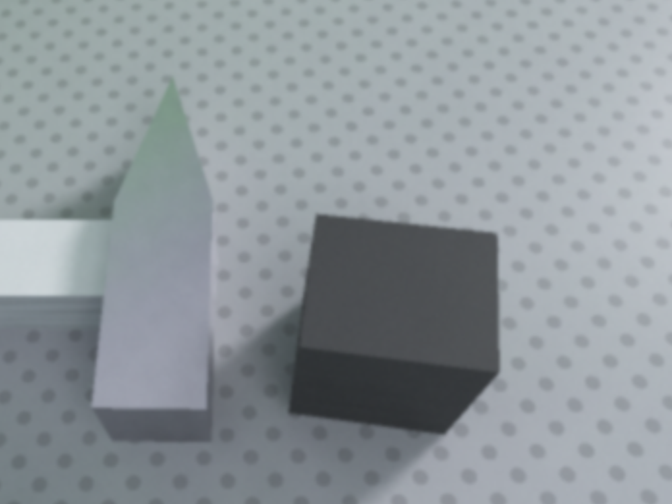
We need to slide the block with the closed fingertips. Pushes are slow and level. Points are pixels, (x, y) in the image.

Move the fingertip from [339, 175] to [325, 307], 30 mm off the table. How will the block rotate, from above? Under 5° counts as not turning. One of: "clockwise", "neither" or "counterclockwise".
counterclockwise
